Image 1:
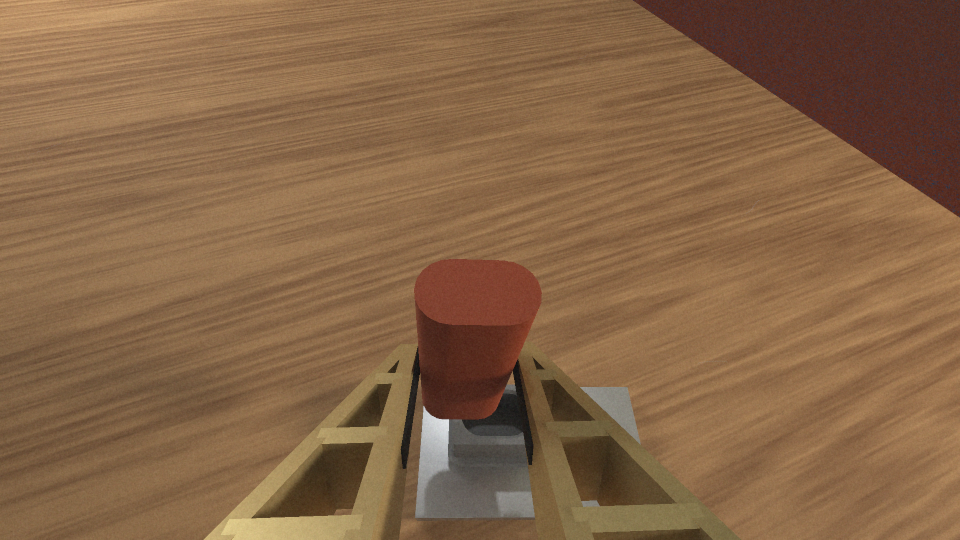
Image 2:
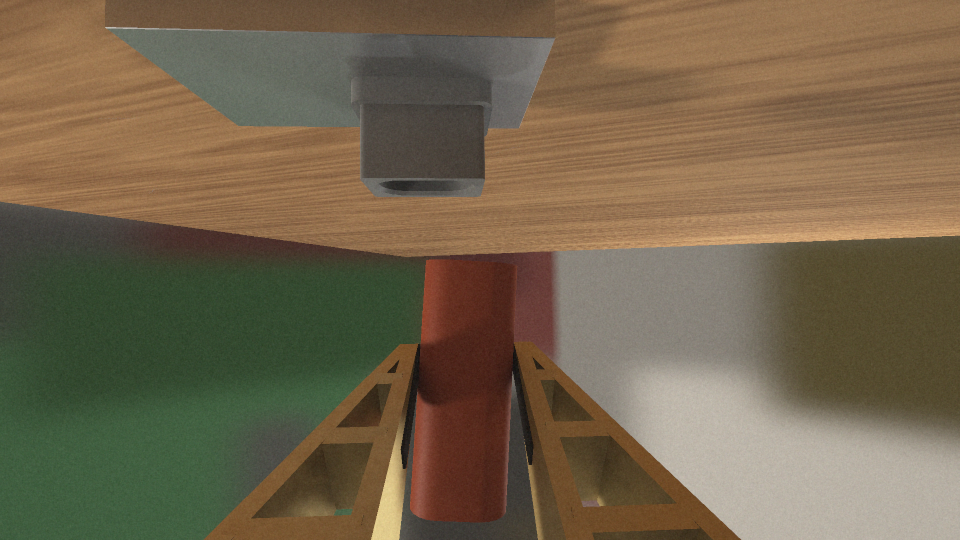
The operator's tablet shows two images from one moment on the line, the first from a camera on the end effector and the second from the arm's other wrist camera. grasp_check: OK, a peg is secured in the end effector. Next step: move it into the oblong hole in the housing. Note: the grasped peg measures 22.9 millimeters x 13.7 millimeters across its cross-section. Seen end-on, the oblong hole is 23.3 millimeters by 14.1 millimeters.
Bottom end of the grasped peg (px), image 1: (461, 395)
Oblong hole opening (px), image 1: (496, 413)
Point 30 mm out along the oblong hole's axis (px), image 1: (501, 377)
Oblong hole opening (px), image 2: (425, 188)
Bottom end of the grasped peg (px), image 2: (471, 263)
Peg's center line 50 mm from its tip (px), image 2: (460, 470)
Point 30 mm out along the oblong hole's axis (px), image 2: (427, 307)
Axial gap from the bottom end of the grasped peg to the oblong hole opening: 19.3 mm
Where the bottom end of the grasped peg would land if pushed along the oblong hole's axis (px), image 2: (470, 187)
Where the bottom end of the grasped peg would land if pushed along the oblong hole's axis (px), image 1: (462, 416)
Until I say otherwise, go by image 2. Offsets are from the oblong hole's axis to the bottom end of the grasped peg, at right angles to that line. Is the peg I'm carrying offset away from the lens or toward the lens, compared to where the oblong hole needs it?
It's offset toward the lens.
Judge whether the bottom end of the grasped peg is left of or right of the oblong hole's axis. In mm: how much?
Right, 11.3 mm
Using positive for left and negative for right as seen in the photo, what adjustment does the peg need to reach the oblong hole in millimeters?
+11.3 mm
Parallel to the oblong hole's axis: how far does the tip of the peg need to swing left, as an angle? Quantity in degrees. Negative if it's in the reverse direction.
4
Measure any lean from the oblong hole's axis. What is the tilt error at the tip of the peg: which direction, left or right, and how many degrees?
Right, 4°
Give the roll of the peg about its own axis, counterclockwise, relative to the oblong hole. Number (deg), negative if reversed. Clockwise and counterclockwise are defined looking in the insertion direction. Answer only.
1
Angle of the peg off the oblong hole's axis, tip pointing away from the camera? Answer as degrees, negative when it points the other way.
2
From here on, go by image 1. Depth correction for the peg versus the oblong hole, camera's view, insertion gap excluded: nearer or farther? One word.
farther
